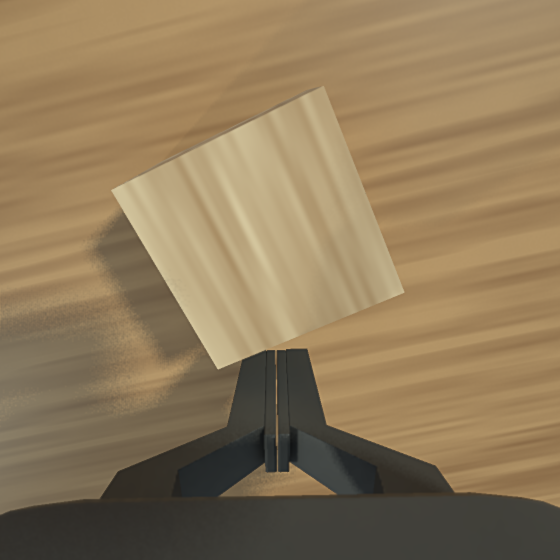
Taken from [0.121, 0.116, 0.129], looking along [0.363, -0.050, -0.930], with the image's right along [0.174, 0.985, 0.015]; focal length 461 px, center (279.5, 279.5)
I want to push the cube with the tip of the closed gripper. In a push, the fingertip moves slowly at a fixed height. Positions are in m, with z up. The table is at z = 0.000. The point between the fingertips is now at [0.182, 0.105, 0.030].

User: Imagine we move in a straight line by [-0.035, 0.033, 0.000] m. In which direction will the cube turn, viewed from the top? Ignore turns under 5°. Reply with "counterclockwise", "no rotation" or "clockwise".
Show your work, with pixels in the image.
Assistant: The push goes from [276, 365] to [398, 206].
In the image, it goes mostly up.
The center of mass is at [266, 217]. Projected to the push's height, it's at [265, 226].
The push's line passes right of the center of mass.
Pushing up, right of the center of mass, turns it counterclockwise.
Answer: counterclockwise
